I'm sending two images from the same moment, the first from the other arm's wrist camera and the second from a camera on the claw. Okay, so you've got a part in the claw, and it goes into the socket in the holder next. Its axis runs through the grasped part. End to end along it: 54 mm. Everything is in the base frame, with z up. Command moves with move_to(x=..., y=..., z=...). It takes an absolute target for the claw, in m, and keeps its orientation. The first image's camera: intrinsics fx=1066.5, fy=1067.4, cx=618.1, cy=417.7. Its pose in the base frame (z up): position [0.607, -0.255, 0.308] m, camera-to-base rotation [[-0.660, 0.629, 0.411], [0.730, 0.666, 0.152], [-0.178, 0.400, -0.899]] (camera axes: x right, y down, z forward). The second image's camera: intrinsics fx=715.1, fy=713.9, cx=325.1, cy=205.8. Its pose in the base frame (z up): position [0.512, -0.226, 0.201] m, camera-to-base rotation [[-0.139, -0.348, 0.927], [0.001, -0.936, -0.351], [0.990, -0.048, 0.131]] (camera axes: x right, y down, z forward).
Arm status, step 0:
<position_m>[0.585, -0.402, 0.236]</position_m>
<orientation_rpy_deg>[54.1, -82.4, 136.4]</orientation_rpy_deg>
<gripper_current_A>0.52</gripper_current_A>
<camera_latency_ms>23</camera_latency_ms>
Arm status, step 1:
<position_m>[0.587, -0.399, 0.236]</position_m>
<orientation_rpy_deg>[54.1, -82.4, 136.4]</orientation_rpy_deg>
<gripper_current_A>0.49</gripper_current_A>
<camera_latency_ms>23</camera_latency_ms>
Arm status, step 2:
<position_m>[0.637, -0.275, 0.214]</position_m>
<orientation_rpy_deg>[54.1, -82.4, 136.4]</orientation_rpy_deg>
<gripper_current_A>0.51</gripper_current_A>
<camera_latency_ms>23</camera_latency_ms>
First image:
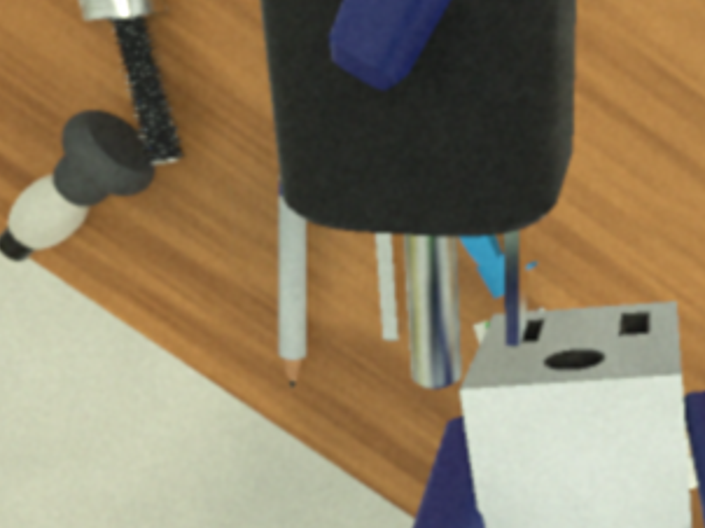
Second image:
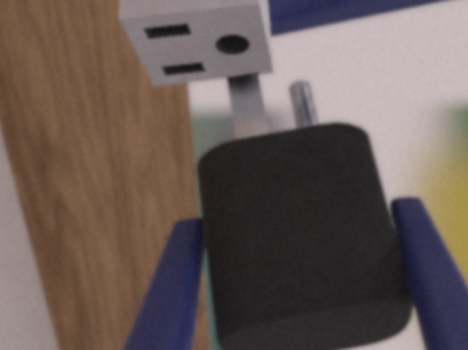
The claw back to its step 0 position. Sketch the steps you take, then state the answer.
Now at [0.637, -0.275, 0.214]
Move by [-0.052, -0.127, 0.022]
x: 0.637 - 0.052 = 0.585
y: -0.275 - 0.127 = -0.402
z: 0.214 + 0.022 = 0.236
=> move_to(x=0.585, y=-0.402, z=0.236)
